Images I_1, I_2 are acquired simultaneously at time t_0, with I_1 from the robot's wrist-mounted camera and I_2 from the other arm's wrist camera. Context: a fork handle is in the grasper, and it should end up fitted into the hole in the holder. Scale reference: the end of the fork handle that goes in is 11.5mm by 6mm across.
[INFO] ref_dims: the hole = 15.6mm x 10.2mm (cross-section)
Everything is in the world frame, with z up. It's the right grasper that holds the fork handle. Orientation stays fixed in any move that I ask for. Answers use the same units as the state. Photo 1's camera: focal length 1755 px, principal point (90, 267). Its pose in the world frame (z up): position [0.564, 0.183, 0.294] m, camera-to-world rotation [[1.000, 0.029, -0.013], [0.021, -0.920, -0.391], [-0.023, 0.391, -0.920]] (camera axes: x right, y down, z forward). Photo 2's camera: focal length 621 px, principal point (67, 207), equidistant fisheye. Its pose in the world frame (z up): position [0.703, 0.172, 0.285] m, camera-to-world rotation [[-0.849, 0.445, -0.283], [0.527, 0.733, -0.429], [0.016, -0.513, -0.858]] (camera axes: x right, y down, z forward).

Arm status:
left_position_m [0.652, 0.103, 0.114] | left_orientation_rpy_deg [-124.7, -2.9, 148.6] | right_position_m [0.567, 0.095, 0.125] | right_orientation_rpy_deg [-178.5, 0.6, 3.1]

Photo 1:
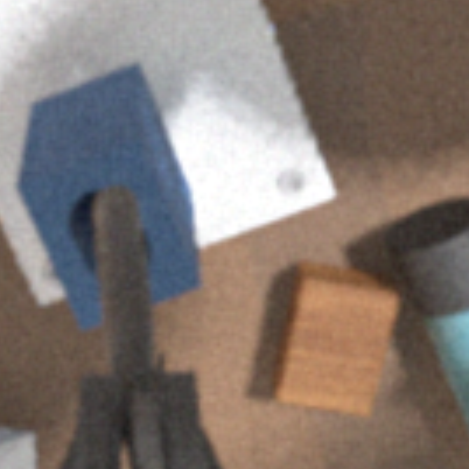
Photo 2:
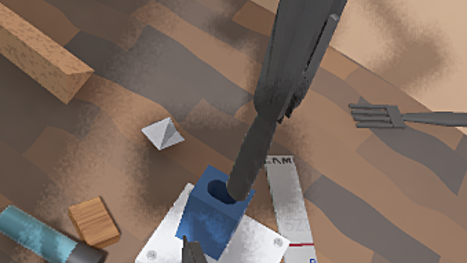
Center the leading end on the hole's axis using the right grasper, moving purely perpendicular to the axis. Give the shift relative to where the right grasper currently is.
[-0.001, -0.006, 0.000]

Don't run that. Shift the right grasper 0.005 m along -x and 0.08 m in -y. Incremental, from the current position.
[-0.005, -0.080, 0.000]

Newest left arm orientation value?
[-124.7, -2.9, 148.6]
